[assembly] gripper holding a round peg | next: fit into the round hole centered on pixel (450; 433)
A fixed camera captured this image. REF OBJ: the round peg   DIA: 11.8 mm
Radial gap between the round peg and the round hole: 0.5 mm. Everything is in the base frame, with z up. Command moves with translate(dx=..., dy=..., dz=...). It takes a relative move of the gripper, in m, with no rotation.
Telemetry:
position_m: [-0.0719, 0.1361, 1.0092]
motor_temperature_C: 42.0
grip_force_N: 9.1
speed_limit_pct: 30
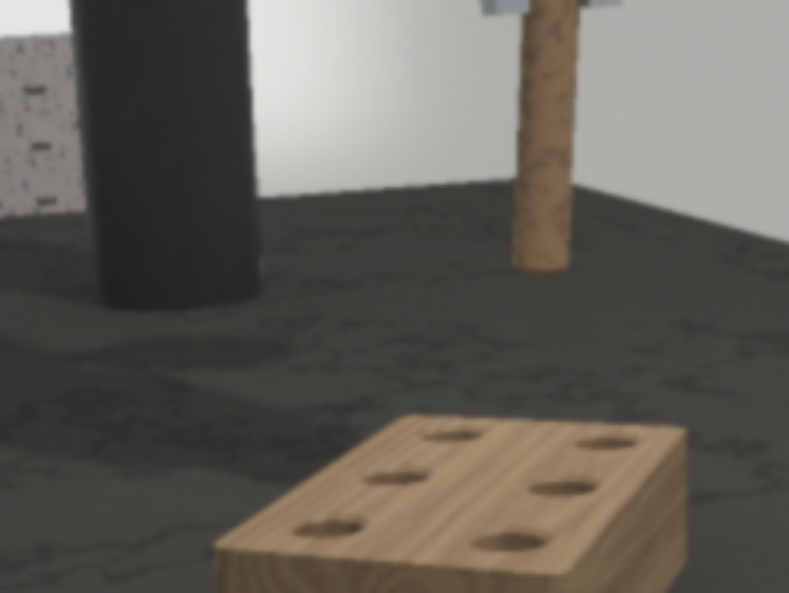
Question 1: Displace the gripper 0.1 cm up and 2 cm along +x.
translate(dx=0.0200, dy=0.0000, dz=0.0010)
